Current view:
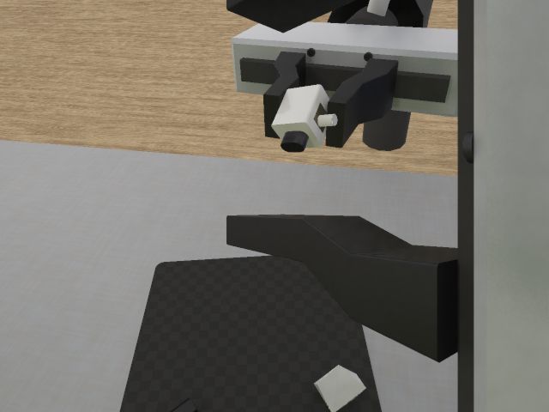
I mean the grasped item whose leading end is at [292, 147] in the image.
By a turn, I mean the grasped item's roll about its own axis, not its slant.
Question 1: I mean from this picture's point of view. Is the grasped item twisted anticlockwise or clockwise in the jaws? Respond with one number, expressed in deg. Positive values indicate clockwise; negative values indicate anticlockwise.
-19

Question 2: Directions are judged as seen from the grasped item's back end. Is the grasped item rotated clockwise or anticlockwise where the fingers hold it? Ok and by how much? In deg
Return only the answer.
Clockwise, 19°
